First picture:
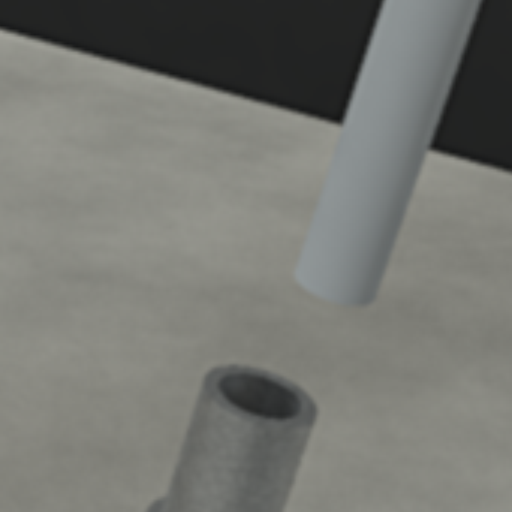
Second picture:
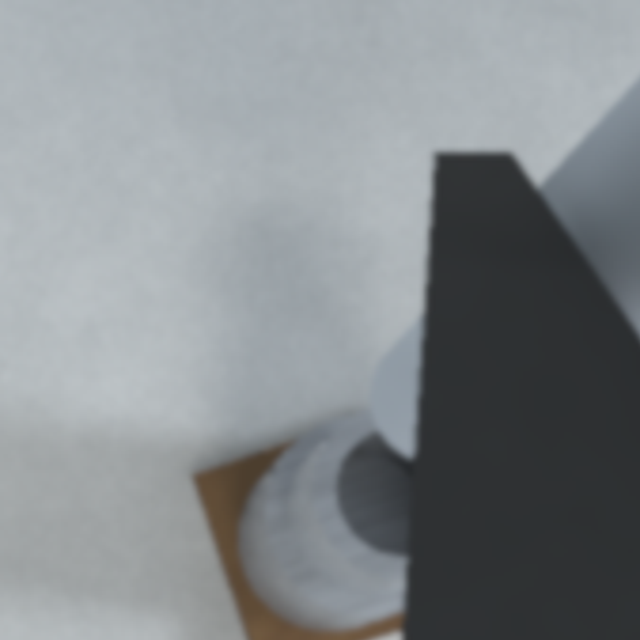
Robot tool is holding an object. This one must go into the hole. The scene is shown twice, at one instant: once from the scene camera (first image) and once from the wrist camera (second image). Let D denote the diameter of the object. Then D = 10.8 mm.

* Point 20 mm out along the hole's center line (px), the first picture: (304, 265)
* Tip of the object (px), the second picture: (435, 398)
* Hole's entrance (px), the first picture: (260, 396)
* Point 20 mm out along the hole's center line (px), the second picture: (438, 465)
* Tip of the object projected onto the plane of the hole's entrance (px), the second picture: (398, 429)
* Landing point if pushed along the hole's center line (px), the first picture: (289, 417)
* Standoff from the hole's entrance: 20 mm
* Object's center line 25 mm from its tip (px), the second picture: (493, 348)
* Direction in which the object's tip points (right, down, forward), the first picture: [-0.24, 0.87, 0.43]
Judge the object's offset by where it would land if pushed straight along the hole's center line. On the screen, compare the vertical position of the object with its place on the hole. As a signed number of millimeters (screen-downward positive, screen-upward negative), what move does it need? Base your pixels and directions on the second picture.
+6 mm
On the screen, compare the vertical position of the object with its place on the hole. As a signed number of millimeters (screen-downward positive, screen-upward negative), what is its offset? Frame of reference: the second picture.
-6 mm
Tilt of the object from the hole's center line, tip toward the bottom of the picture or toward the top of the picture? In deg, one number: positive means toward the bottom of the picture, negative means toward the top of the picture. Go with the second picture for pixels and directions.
0
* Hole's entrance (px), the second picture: (400, 491)
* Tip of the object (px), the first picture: (335, 284)
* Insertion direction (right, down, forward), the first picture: [-0.24, 0.87, 0.43]
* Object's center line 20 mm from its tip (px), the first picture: (383, 144)
